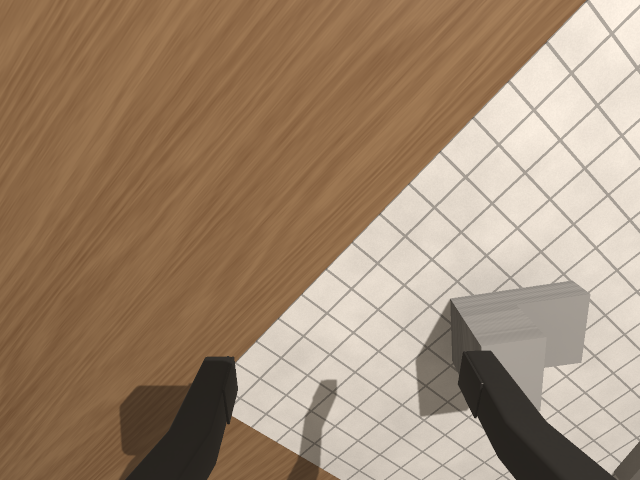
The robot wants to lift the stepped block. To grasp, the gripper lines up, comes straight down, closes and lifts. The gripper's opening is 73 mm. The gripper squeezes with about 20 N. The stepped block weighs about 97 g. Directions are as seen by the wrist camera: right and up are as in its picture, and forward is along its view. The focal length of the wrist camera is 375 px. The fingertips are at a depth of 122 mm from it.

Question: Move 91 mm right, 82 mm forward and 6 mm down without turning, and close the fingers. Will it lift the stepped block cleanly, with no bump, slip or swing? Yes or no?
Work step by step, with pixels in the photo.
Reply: Open fingertips: (437, 331) and (570, 328)
Their height above the table: 30 mm
Way in: clear.
The fingers overlap it by 16 mm from their tips.
Width at the pads: 33 mm
Once gripped, the pads press on it head-on.
Weight: about 97 g
Center of mass: (508, 343), 24 mm horizontally from the middle of where it's gripped
The pads can hold that.
Answer: Yes

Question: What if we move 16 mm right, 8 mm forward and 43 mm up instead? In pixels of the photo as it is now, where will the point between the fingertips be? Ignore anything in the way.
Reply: (391, 239)

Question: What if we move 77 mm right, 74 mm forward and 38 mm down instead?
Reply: (484, 394)

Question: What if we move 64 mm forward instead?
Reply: (338, 325)

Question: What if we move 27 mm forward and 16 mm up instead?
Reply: (343, 306)

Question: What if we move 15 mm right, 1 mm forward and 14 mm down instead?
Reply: (394, 411)

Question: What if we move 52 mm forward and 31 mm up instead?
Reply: (340, 263)

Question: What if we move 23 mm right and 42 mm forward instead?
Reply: (394, 337)
